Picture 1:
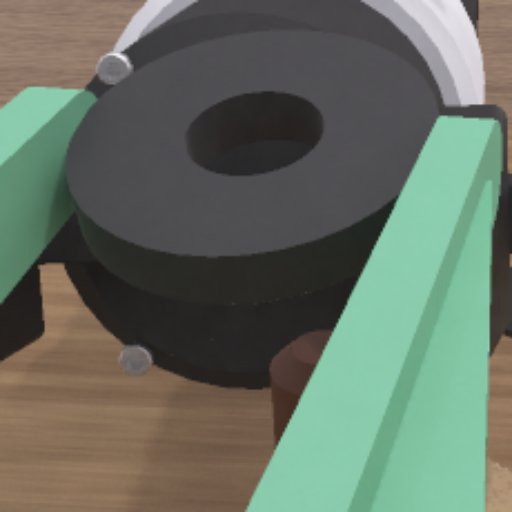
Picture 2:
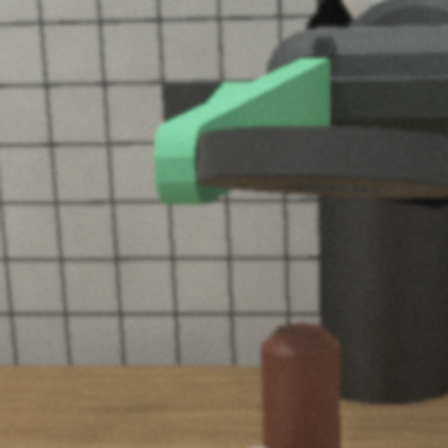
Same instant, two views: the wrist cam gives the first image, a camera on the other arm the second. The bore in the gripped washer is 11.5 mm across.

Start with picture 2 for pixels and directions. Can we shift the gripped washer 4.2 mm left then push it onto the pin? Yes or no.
No. Tilt the gripped washer's upper end 3° left and 12° toward the camera, pivoting on its lower end. Then make that move, and slide it straight on.
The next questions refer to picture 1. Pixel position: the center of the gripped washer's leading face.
(264, 181)
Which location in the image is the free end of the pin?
(322, 346)
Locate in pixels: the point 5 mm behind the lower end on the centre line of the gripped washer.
(255, 134)
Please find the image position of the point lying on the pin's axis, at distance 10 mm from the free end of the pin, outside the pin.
(317, 249)
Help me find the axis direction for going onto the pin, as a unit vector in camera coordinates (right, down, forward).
[-0.02, 0.91, 0.42]
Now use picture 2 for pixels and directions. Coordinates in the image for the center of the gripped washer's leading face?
(332, 188)
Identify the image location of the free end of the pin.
(299, 328)
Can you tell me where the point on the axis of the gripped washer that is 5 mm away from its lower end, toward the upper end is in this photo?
(334, 144)
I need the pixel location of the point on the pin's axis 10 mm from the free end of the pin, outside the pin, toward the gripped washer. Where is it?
(297, 245)
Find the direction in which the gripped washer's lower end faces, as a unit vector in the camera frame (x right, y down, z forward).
[-0.04, 0.99, 0.11]
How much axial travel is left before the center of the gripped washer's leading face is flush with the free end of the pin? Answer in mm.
16.5 mm
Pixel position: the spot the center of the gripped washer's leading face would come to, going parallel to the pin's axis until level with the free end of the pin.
(334, 328)
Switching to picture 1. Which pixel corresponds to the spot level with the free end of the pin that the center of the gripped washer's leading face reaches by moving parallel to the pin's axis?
(275, 345)
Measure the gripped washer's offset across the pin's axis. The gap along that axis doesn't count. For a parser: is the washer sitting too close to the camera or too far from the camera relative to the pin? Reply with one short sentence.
It is too far from the camera.
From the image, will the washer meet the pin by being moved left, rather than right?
No
